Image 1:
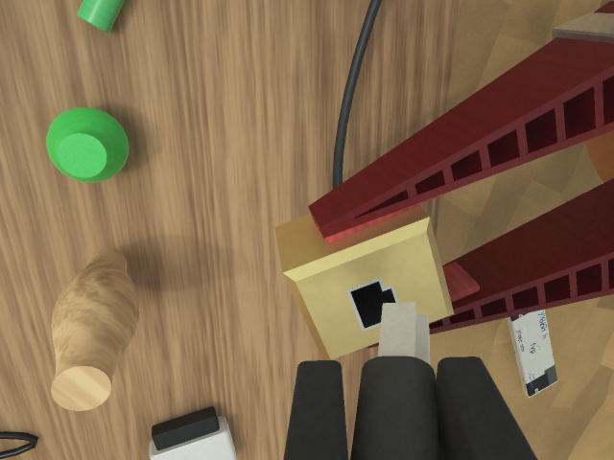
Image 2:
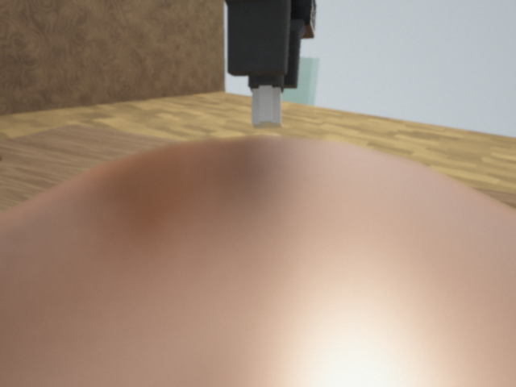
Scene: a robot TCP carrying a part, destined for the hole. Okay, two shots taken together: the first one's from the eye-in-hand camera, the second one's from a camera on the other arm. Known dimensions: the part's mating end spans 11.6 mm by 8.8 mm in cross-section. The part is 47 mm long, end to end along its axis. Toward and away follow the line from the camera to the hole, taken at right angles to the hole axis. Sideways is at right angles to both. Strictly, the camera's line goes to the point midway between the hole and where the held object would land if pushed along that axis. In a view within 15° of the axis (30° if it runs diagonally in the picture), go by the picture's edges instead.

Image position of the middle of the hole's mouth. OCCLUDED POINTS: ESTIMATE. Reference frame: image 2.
[258, 154]

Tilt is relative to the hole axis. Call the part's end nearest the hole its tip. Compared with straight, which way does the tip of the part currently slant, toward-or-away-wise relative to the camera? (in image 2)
Toward the camera

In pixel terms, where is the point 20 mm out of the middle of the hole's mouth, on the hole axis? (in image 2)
[258, 107]

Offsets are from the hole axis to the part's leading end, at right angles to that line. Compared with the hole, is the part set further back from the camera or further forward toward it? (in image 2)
Further forward

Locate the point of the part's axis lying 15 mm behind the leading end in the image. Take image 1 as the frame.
[399, 379]

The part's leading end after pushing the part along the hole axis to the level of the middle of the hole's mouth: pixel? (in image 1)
[384, 288]

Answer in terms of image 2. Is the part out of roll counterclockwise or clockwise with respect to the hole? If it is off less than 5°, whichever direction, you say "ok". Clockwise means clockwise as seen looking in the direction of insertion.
Clockwise

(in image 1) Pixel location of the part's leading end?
[401, 322]

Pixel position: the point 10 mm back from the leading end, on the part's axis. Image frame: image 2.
[266, 102]

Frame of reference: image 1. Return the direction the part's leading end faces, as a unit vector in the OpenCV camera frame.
[0.19, -0.56, 0.81]

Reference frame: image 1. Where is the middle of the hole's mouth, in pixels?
[371, 305]

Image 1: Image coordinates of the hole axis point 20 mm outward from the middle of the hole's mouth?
[397, 364]

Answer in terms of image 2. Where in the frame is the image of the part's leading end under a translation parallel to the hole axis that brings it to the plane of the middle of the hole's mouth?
[266, 156]

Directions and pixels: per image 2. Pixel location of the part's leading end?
[266, 126]
